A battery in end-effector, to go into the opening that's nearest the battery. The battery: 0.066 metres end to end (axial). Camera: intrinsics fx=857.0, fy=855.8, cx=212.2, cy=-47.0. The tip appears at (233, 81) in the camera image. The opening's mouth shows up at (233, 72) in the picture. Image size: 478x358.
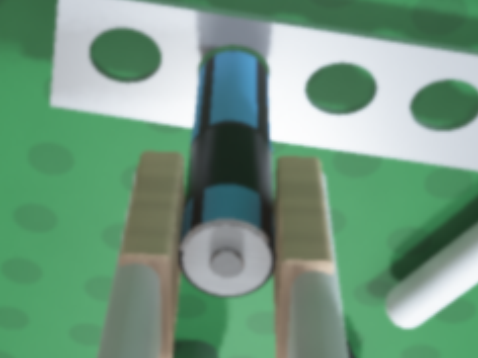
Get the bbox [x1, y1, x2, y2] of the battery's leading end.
[197, 50, 269, 112]
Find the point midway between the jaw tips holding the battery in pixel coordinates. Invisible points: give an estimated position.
(228, 202)
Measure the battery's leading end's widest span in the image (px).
71 px
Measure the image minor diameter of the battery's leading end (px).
62 px
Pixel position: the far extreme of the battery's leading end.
(232, 112)
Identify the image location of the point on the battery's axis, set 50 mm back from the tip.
(228, 208)
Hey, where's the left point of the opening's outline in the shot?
(197, 71)
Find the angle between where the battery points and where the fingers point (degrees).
0°
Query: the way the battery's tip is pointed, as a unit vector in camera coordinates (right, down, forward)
[0.04, -0.37, 0.93]
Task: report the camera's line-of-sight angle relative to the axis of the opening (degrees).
42°
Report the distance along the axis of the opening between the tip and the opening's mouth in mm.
3.3 mm
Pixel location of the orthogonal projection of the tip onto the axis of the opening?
(233, 81)
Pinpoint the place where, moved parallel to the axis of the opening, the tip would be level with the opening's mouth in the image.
(233, 73)
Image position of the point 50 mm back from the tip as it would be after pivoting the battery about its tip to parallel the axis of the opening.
(226, 246)
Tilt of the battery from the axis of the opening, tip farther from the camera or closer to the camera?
farther
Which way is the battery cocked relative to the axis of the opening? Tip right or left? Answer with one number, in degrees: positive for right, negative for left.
0
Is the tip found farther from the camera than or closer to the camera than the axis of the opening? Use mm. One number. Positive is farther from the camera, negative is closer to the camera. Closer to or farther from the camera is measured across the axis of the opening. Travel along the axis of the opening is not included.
0.1
